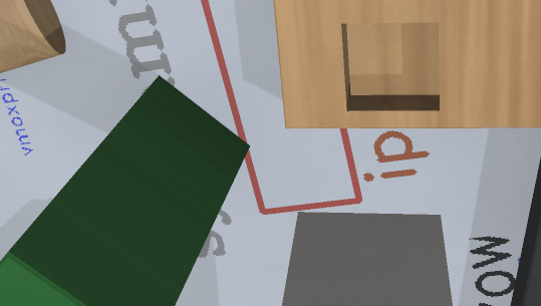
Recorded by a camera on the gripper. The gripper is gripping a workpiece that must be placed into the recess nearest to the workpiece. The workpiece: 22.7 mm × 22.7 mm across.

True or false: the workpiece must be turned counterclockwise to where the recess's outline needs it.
True
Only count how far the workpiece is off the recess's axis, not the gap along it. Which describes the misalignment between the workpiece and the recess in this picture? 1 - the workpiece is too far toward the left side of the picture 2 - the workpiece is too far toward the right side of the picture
2
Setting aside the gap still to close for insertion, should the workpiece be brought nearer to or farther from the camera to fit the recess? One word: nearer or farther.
nearer
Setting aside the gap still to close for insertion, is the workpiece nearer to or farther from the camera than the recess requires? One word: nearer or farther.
farther
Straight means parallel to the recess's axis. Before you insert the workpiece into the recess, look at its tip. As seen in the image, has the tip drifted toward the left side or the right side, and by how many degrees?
The left side, 4 degrees
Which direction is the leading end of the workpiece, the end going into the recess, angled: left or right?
left
